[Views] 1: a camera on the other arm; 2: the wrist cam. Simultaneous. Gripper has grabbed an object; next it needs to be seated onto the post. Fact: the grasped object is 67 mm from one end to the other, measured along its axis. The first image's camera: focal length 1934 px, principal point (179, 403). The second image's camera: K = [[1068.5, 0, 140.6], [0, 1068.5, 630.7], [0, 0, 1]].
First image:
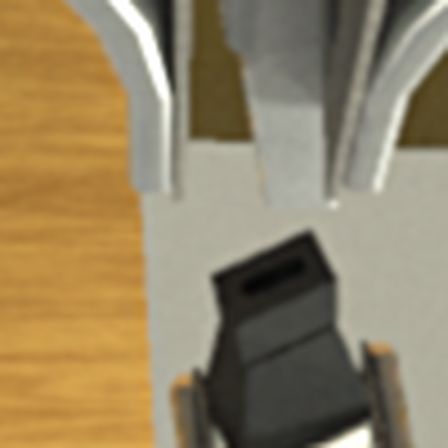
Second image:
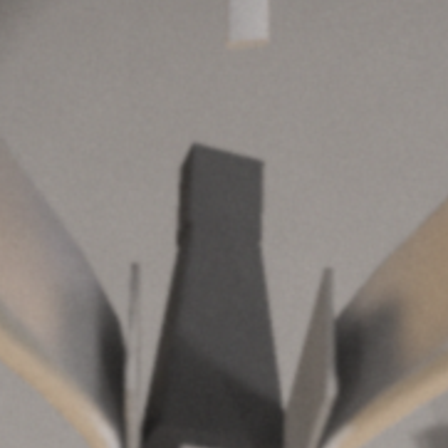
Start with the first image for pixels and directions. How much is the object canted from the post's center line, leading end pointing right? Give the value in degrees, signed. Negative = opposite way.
1

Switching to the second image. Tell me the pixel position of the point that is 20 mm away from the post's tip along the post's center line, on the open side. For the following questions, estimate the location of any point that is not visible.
(246, 155)

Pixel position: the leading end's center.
(221, 163)

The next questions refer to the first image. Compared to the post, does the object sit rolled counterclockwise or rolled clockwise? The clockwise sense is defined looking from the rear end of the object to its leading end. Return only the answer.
Clockwise

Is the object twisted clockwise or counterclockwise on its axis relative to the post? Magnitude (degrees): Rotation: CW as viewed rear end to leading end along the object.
Clockwise, 24 degrees

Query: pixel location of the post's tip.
(301, 201)

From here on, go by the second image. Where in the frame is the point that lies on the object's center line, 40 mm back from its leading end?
(211, 414)

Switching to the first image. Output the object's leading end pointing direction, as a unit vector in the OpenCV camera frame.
[-0.08, -0.26, -0.96]

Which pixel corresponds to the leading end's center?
(273, 276)

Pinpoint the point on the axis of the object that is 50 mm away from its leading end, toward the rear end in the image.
(288, 410)

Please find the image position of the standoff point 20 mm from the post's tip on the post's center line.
(310, 277)

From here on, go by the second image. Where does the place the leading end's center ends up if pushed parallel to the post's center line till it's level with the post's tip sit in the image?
(223, 47)

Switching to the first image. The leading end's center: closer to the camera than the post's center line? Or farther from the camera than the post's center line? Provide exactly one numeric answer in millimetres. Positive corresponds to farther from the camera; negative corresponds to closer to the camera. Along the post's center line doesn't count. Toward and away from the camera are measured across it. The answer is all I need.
1

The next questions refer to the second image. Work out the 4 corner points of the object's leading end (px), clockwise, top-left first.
(192, 140), (265, 159), (249, 186), (178, 168)

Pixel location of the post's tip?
(247, 43)

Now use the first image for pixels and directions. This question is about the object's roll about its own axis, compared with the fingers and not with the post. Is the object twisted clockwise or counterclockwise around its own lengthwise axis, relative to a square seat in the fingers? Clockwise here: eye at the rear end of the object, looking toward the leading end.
Clockwise

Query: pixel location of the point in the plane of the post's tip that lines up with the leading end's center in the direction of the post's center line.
(260, 198)

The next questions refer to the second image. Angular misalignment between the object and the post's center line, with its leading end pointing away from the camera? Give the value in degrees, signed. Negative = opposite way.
0

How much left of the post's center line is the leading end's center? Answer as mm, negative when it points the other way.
4
